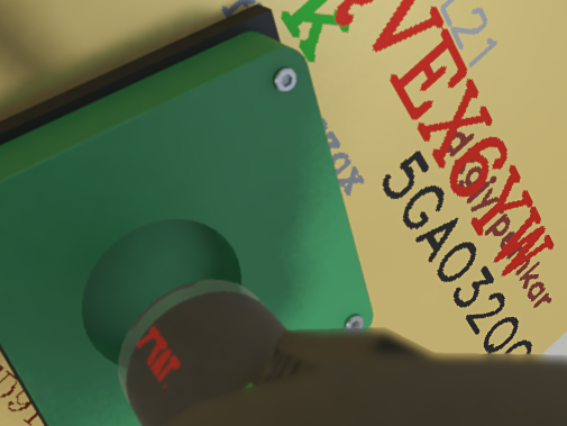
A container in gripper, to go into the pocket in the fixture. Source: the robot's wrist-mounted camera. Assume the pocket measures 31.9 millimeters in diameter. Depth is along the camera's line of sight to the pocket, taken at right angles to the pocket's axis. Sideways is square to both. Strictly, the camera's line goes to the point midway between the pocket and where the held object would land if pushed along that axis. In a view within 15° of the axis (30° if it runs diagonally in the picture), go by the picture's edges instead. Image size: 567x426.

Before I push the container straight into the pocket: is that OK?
Yes. It's lined up and straight, so slide it straight in.
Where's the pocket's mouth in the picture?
(164, 297)
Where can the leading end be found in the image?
(192, 347)
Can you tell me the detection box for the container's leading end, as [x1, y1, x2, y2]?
[126, 285, 254, 406]
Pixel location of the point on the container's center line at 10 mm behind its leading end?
(215, 378)
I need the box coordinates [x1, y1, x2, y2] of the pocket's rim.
[81, 219, 241, 370]
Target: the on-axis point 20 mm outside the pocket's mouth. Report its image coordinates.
(205, 350)
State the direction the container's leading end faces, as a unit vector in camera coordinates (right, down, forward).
[-0.41, -0.41, 0.81]
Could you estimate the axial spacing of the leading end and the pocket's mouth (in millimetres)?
17.8 mm
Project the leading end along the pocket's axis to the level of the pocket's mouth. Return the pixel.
(157, 300)
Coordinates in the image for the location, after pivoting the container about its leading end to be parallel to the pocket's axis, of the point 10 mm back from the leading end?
(215, 377)
